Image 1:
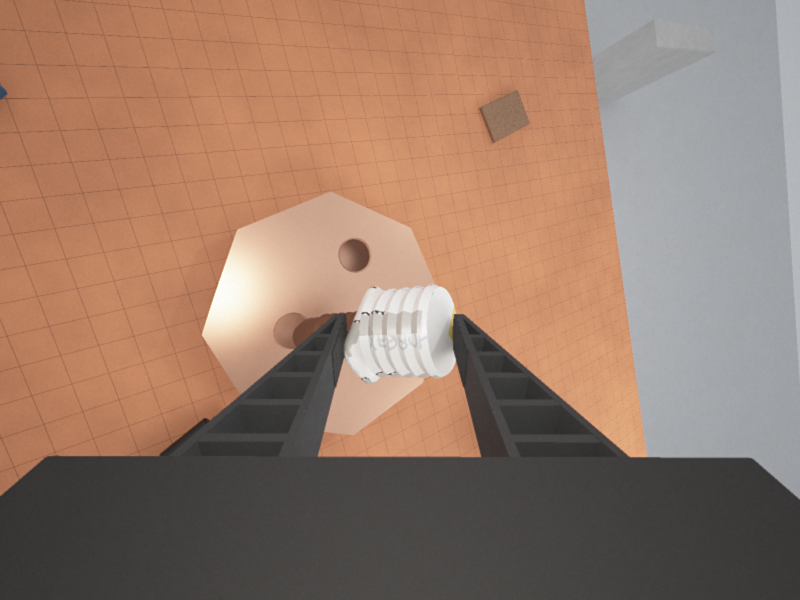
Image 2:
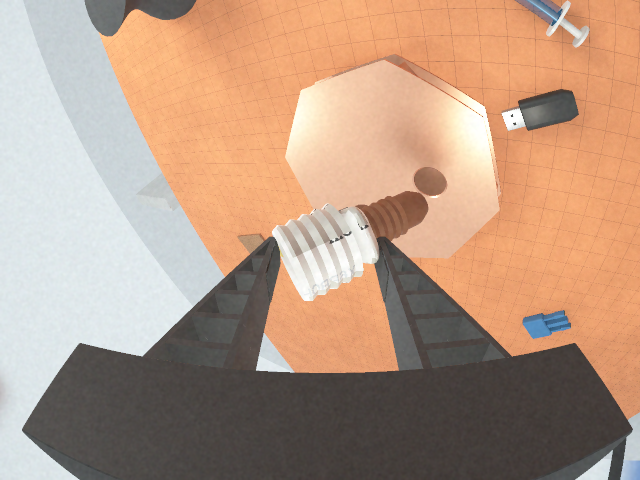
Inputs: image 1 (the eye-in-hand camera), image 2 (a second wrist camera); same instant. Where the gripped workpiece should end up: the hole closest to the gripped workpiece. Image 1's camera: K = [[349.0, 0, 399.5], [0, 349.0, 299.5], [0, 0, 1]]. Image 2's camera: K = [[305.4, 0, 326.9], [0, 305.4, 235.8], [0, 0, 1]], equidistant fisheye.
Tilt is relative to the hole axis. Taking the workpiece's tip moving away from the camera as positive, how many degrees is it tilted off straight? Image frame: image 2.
-11°

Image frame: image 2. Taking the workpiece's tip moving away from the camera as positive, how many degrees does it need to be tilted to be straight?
11°

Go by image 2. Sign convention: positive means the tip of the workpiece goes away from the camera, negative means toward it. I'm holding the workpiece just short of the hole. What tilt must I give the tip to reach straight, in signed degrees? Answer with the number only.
11

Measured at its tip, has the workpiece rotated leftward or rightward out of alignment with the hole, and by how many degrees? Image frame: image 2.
Rightward, 33°

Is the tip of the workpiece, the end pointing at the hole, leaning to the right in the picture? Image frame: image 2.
Yes

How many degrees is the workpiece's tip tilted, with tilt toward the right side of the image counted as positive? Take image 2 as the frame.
33°
